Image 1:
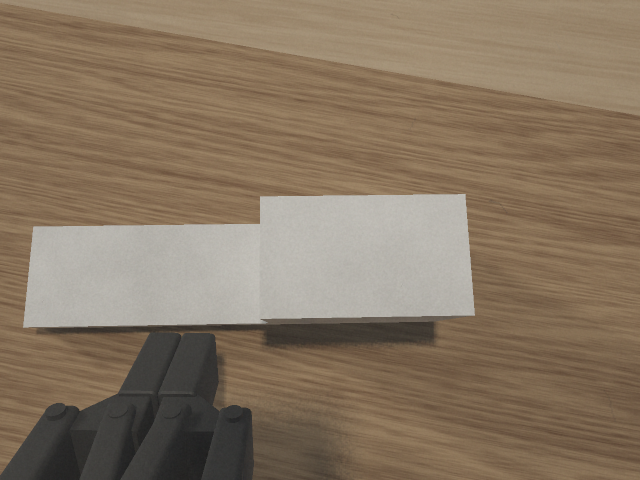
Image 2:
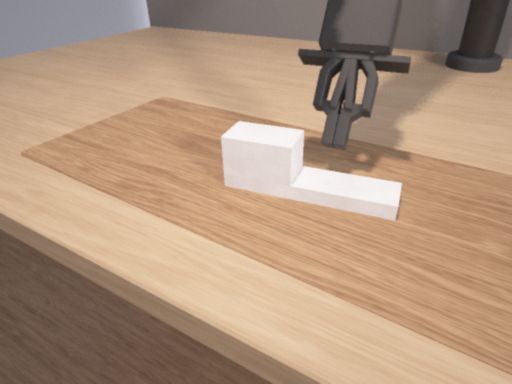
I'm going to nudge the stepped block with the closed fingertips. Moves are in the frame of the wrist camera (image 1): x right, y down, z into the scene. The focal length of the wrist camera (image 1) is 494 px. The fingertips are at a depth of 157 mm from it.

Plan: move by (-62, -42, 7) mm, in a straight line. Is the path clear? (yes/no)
yes

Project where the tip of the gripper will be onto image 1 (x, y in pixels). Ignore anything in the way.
(5, 227)

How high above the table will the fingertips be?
33 mm

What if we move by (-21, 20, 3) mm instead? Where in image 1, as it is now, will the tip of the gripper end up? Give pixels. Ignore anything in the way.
(122, 418)

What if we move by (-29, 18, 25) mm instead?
(124, 390)
